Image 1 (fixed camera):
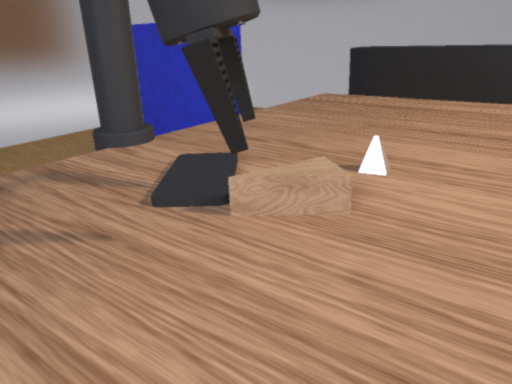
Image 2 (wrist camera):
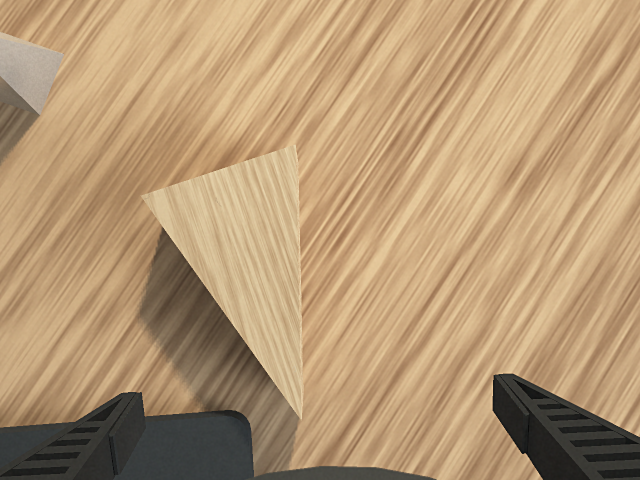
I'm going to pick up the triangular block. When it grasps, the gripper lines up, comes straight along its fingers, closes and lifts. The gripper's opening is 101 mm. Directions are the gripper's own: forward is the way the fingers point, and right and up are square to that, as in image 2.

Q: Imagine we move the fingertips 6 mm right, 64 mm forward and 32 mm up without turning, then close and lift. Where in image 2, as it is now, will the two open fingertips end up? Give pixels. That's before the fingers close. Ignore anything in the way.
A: (200, 251) and (451, 240)

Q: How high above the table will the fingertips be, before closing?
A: 20 mm

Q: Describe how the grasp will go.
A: A finger hits the triangular block on the way in.

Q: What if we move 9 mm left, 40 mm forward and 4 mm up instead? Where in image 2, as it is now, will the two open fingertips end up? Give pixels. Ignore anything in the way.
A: (152, 343) and (429, 329)

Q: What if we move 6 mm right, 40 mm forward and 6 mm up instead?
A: (192, 334) and (468, 321)

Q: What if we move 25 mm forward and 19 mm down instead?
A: (173, 422) and (465, 407)
